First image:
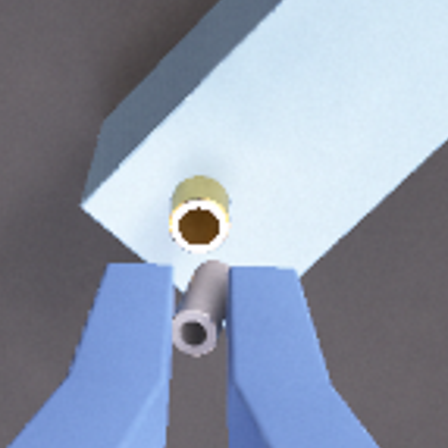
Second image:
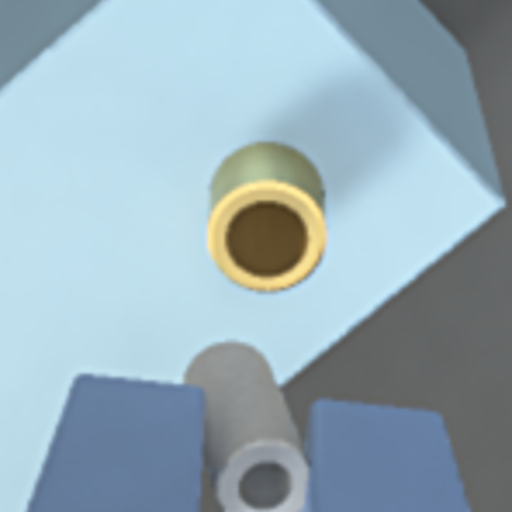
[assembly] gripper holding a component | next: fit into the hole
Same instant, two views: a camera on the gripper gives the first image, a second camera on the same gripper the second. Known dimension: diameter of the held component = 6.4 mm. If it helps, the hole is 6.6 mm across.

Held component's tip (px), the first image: [215, 281]
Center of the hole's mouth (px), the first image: [199, 227]
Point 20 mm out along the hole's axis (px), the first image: [196, 288]
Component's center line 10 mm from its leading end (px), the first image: [200, 316]
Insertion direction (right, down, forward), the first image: [0.02, -0.31, 0.95]
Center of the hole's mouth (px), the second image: [266, 239]
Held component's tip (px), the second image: [227, 382]
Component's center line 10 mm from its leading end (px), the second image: [253, 452]
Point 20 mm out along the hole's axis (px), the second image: [267, 350]
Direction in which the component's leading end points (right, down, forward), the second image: [-0.18, -0.32, 0.93]
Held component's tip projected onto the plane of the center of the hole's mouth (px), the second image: [231, 259]
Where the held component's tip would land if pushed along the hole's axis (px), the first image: [216, 215]

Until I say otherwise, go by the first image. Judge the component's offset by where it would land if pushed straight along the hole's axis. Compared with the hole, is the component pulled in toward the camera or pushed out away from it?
Pulled in

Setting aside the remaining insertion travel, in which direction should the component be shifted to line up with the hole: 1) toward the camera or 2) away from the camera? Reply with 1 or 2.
2

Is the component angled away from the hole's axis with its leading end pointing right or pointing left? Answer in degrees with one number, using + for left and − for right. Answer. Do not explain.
-10.8

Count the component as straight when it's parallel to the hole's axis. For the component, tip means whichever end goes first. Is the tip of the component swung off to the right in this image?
Yes.
